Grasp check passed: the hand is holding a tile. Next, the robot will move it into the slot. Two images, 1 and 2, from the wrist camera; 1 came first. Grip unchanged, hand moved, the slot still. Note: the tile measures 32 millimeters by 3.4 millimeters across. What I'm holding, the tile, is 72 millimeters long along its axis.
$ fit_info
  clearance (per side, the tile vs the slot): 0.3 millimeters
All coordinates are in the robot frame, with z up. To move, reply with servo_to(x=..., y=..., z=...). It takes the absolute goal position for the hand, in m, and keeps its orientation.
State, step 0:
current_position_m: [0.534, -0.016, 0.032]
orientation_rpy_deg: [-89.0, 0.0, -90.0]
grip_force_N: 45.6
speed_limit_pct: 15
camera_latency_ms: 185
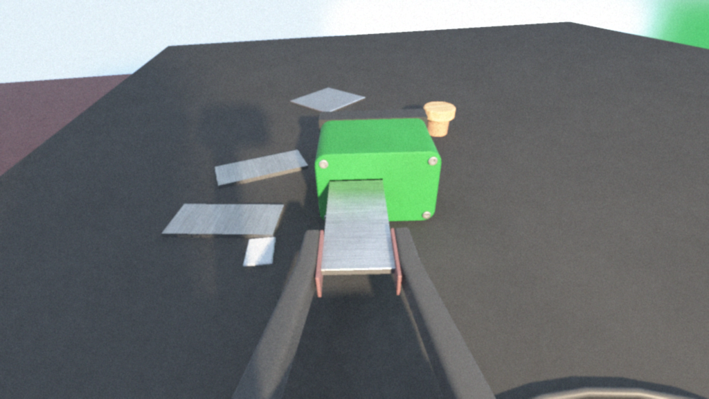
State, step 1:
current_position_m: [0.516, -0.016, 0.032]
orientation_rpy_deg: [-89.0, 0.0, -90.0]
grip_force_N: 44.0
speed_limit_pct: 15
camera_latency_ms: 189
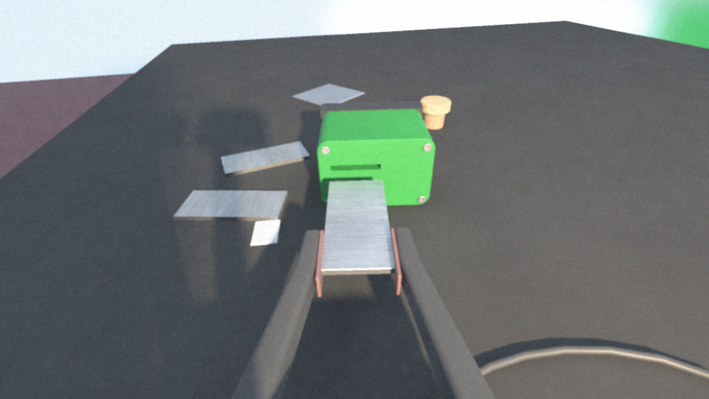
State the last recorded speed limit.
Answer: 15%
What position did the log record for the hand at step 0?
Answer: [0.534, -0.016, 0.032]
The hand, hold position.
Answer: servo_to(x=0.516, y=-0.016, z=0.032)
